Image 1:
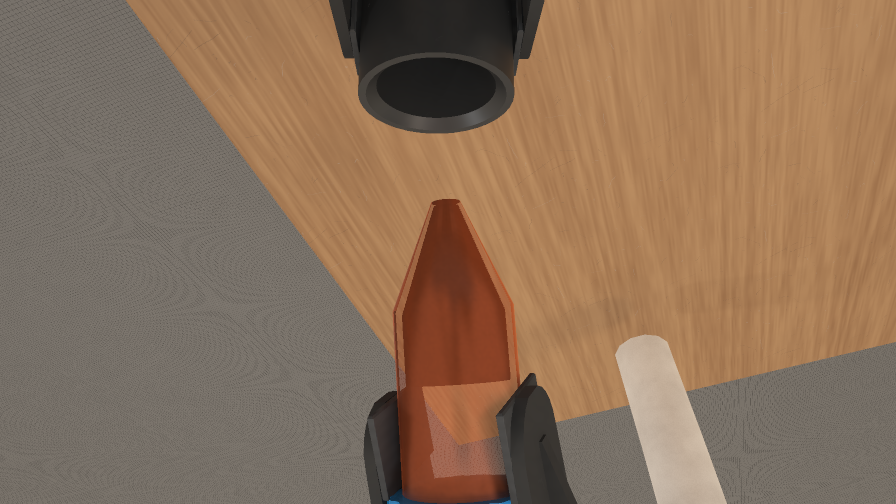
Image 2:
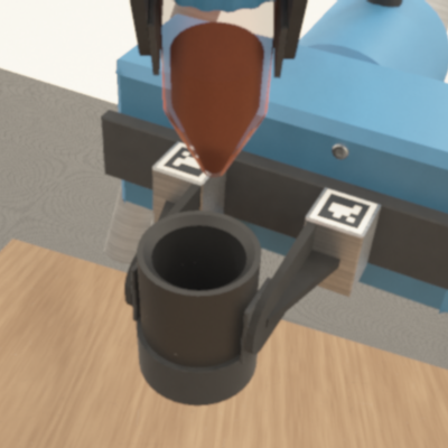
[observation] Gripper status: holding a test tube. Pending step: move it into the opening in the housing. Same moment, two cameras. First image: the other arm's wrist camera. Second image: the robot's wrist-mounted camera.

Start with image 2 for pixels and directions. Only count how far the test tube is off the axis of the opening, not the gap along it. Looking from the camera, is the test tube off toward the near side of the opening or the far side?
Far side
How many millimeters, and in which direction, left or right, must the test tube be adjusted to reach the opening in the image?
3.1 mm, left
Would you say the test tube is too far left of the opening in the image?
No
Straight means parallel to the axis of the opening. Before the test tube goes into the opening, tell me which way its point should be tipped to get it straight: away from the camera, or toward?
Toward
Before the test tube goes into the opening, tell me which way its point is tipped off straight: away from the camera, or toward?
Away
